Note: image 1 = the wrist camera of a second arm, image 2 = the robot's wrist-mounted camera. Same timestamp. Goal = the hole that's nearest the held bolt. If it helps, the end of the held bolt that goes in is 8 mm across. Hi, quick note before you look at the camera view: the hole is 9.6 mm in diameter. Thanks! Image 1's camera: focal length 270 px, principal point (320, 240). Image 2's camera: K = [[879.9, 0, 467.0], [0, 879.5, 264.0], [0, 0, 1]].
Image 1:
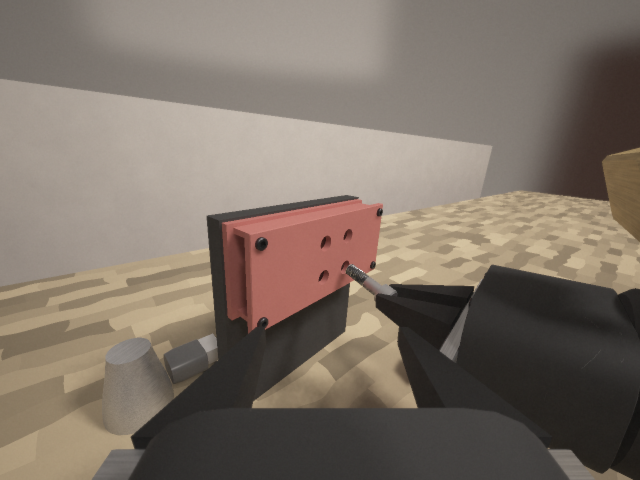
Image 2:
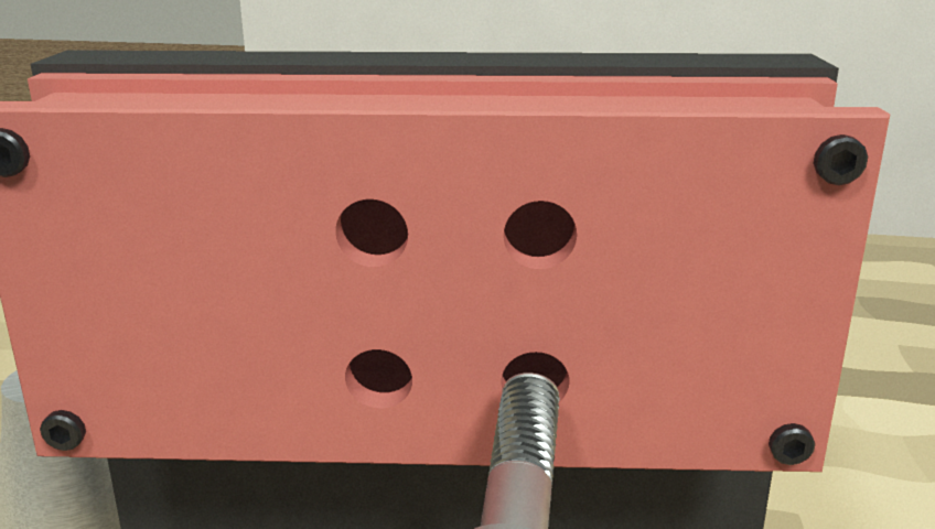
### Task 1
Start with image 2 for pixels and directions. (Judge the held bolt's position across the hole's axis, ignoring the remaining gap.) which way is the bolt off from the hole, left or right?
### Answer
left

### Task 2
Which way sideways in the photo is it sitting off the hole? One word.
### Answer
left

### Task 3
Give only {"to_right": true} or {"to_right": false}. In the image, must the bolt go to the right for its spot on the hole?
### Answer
{"to_right": true}

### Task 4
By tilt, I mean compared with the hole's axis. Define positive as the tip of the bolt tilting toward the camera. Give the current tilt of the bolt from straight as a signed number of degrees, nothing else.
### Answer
12

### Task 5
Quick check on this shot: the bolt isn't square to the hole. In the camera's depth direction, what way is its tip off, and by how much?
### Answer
Toward the camera, 12°

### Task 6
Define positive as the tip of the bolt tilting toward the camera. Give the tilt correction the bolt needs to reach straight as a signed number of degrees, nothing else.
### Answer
-12

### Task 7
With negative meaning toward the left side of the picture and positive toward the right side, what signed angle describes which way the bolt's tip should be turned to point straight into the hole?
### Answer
-7°

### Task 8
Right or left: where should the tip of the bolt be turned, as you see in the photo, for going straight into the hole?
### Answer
left

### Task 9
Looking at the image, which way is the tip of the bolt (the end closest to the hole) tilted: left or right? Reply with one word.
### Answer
right

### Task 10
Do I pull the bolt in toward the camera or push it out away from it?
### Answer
Push it out away from the camera, 0.6 mm.

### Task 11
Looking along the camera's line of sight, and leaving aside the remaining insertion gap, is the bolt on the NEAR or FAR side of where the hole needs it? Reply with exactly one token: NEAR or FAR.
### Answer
NEAR

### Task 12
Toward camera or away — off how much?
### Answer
0.6 mm toward the camera.
